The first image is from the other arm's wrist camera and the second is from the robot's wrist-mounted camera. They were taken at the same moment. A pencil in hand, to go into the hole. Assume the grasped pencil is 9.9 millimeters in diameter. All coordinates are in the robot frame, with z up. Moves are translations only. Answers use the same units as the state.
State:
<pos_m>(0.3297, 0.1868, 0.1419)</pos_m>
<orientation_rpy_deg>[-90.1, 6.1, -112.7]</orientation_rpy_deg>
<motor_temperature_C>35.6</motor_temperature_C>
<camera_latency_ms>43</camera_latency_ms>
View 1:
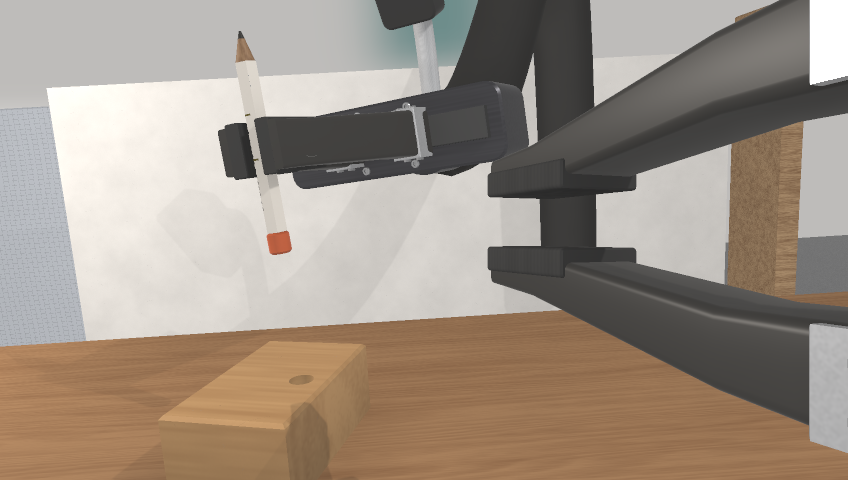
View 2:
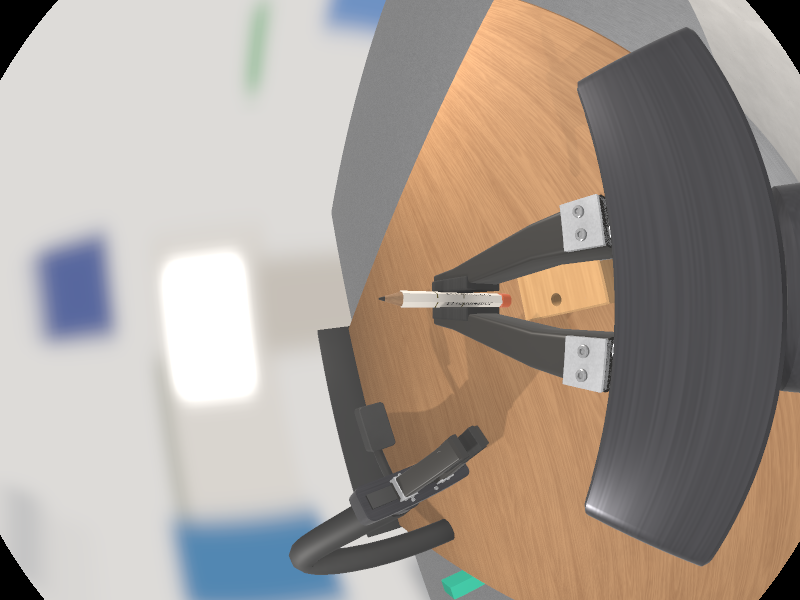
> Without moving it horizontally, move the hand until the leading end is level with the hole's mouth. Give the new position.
(0.3297, 0.1868, 0.0829)
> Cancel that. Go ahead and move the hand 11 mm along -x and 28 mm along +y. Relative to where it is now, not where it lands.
(-0.0110, 0.0280, 0.0000)
